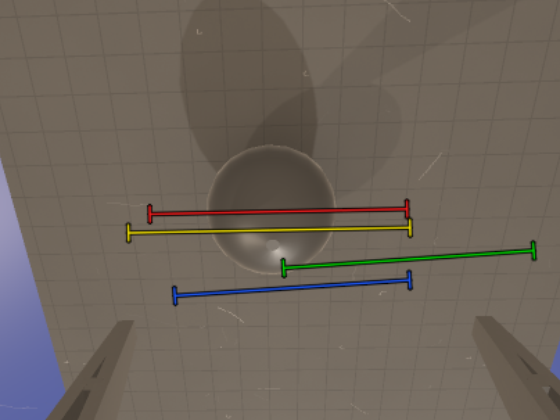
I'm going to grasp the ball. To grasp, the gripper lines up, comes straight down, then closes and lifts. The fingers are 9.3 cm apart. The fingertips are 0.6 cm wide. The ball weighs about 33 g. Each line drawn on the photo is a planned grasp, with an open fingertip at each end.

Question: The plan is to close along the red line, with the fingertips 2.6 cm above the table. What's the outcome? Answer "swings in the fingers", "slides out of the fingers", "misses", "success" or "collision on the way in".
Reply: success
